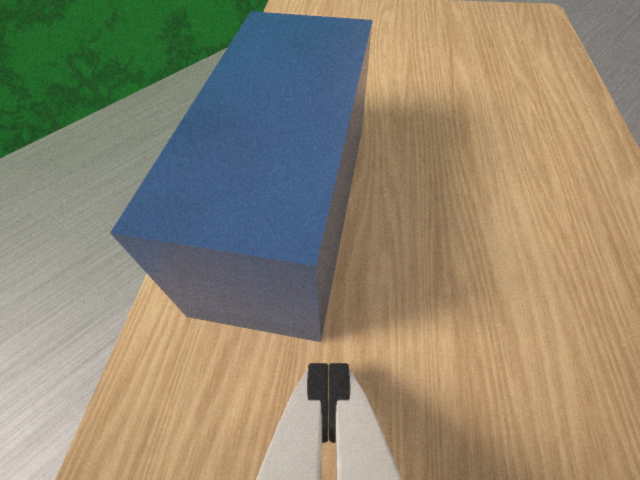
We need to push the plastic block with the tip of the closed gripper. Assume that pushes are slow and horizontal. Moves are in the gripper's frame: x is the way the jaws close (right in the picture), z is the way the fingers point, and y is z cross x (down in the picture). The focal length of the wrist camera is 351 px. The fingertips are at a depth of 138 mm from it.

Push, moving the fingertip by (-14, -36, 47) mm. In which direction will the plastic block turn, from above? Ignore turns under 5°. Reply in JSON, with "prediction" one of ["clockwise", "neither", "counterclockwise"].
{"prediction": "neither"}

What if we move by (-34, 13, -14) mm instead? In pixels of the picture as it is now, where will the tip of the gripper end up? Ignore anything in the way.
(235, 423)

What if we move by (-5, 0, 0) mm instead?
(314, 370)
